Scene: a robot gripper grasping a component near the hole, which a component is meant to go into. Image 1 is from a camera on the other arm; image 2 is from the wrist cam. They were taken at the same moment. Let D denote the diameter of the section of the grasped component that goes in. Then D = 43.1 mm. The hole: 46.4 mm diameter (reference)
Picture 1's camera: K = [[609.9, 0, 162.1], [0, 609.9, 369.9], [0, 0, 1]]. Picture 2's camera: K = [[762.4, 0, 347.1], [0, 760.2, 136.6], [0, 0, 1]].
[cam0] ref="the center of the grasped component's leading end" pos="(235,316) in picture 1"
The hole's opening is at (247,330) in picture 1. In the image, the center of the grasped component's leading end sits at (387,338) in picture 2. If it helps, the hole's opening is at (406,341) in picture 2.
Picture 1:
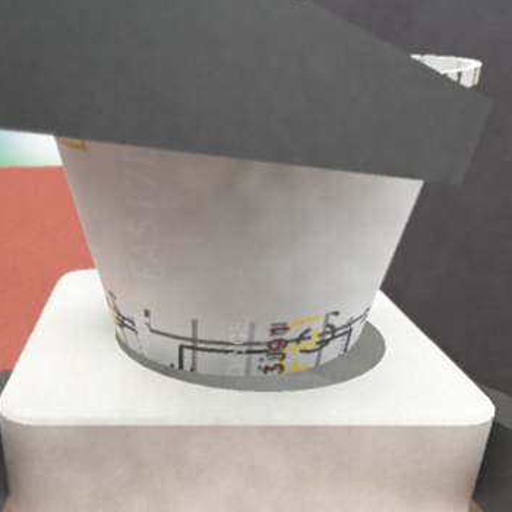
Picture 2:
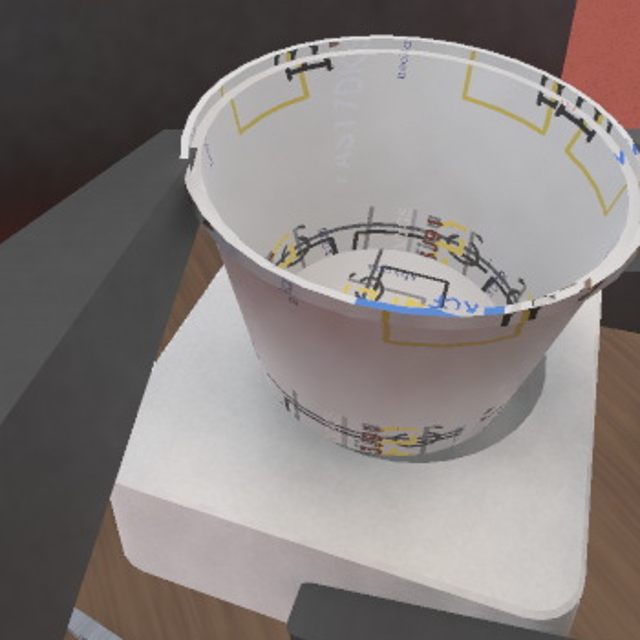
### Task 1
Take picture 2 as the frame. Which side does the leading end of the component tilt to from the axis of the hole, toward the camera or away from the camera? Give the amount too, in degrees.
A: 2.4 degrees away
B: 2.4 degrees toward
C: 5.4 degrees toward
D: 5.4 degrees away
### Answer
A
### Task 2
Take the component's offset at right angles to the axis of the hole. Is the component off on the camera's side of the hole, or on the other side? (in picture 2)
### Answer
the camera's side
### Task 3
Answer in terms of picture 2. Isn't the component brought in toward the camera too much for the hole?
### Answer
Yes
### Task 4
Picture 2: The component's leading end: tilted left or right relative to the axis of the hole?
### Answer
Left
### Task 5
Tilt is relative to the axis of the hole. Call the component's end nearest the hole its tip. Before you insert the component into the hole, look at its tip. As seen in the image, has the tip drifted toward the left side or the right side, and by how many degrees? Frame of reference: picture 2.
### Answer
The left side, 3.3 degrees
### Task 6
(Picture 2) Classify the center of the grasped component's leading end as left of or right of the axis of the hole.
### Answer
Left
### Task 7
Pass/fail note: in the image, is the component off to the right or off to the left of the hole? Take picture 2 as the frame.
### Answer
Off to the left
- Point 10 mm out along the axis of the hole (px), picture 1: (251,275)
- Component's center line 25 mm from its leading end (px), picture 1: (240,171)
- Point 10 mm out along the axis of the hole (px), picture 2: (409,297)
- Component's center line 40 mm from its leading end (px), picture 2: (415,142)
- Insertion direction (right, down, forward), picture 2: [-0.01, 0.85, 0.53]
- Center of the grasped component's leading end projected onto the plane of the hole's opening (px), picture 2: (387,345)
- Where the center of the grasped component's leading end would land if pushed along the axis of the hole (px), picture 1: (234,324)
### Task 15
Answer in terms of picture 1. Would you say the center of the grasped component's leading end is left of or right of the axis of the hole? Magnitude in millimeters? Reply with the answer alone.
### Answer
Left, 2.3 mm
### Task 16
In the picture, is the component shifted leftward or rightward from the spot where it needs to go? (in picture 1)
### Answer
It's shifted leftward.
